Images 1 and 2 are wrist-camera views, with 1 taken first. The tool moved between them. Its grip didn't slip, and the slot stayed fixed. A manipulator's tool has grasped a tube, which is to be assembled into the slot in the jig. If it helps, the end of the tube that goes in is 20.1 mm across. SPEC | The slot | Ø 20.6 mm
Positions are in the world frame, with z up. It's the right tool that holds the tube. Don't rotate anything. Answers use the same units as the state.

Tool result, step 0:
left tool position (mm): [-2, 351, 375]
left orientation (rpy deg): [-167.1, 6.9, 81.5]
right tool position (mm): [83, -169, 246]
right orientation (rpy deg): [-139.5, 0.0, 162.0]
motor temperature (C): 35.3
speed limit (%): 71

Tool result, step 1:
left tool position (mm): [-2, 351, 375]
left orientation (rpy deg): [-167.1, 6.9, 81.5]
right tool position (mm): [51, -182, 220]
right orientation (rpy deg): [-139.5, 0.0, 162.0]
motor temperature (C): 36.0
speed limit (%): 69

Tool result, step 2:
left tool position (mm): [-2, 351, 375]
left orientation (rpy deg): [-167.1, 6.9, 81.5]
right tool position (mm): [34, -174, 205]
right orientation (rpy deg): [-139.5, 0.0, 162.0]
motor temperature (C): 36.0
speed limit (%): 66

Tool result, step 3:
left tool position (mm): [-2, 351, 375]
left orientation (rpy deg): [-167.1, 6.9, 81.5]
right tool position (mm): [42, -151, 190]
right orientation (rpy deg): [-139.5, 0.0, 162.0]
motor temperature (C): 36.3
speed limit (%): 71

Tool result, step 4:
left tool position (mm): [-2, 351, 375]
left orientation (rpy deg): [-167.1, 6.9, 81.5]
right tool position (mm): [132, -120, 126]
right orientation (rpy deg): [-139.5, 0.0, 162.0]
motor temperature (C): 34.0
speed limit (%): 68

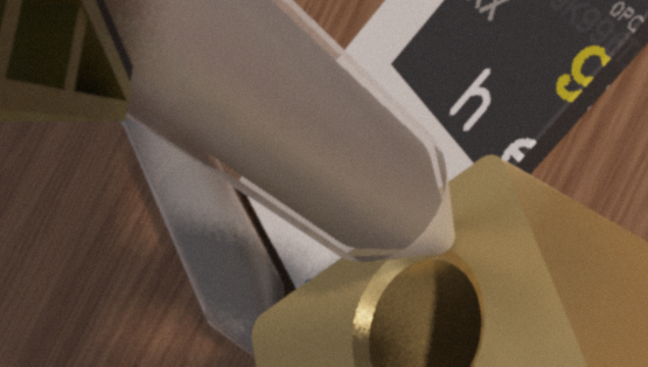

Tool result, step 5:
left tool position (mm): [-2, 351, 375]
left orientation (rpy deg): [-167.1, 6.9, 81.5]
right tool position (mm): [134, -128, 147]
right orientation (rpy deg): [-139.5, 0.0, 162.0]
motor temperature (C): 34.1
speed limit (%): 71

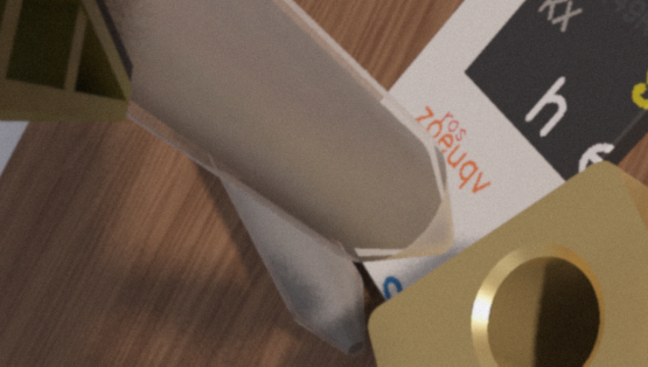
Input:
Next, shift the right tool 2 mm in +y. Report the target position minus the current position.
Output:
[0, 2, 0]
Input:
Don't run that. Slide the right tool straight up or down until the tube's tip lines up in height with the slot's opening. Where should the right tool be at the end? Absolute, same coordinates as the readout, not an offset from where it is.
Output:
[134, -128, 125]
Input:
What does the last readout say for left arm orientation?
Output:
[-167.1, 6.9, 81.5]
